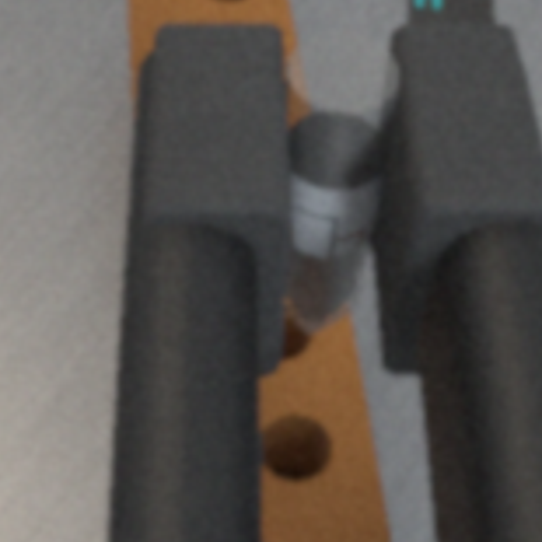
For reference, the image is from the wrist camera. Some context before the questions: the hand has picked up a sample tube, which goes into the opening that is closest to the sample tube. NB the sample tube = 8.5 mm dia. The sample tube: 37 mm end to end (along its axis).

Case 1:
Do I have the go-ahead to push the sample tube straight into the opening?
Yes. It's lined up and straight, so slide it straight in.
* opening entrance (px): (295, 447)
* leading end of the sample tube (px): (312, 324)
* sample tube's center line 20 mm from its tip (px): (327, 206)
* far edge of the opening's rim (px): (299, 414)
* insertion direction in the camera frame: [0.00, 0.67, 0.74]
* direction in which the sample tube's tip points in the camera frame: [-0.01, 0.67, 0.74]
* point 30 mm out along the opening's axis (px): (310, 324)
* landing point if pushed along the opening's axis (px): (297, 448)
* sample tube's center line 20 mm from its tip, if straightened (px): (326, 206)
